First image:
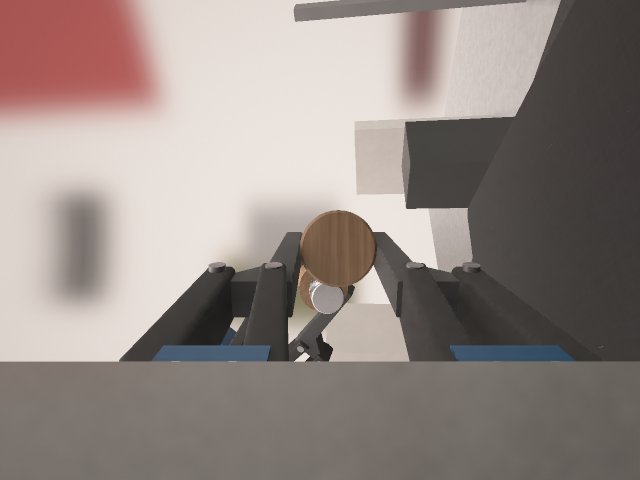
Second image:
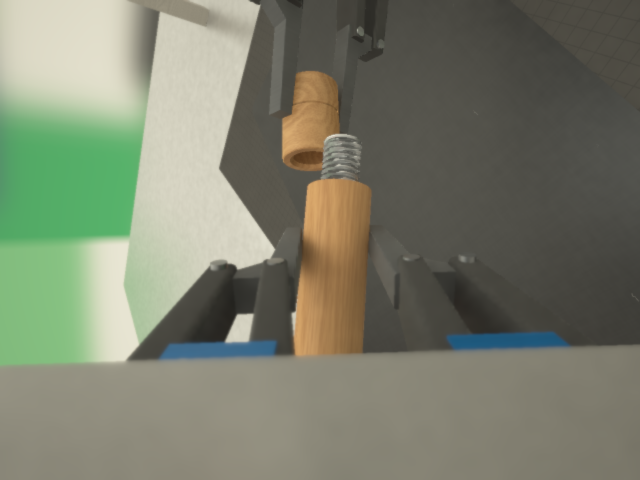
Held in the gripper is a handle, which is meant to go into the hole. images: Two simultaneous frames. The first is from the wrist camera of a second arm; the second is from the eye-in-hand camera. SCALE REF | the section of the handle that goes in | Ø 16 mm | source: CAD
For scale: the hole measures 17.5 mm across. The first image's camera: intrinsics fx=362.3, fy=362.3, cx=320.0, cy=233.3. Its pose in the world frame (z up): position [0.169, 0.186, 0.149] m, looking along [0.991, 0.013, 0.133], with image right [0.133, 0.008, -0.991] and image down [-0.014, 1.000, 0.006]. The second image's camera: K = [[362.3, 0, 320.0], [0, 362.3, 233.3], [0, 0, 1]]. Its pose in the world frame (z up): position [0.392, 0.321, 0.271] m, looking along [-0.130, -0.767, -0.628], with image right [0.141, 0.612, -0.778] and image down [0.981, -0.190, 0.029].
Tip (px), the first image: (328, 298)
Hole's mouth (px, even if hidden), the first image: (334, 243)
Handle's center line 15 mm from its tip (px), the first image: (324, 290)
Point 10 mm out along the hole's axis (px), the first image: (333, 242)
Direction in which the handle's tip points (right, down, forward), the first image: [0.09, 0.09, -0.99]
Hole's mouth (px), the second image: (311, 160)
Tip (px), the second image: (342, 142)
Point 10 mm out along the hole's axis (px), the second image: (312, 180)
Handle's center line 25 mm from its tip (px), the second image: (338, 199)
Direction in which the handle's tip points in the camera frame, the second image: [0.08, -0.98, 0.21]
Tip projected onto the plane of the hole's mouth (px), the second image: (342, 138)
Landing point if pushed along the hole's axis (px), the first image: (328, 298)
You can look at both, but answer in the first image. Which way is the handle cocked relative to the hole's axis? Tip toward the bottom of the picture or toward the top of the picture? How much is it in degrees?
4° down
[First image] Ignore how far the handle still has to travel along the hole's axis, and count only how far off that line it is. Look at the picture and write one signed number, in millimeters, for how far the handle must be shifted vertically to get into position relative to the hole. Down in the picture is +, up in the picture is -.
-25.5 mm
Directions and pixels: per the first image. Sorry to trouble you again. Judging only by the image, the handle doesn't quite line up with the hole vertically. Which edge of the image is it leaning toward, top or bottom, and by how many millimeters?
Bottom, 25.5 mm
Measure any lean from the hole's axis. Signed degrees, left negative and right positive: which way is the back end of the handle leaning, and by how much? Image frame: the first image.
-5°
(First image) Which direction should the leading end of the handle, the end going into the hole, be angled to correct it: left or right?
left
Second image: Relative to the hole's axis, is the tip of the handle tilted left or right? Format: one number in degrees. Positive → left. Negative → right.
-6
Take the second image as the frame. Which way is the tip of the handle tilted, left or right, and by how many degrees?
Right, 6 degrees
